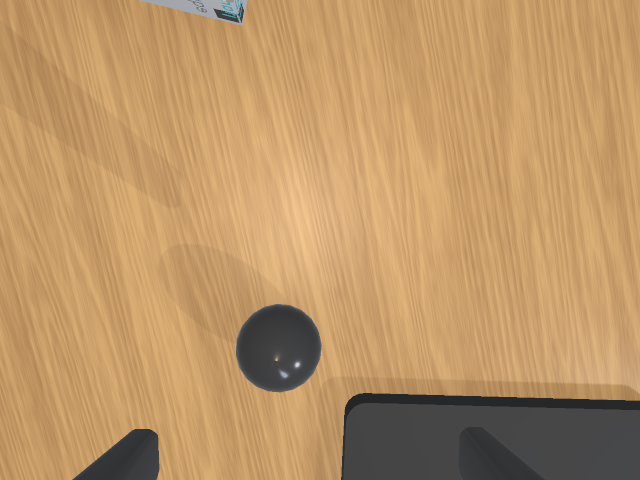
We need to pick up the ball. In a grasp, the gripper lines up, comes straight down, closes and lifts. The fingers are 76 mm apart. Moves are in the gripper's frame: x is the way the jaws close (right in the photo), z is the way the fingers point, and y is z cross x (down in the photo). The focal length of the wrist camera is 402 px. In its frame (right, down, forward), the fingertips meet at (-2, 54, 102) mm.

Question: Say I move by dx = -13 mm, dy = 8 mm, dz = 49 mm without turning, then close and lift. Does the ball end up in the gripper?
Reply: No.
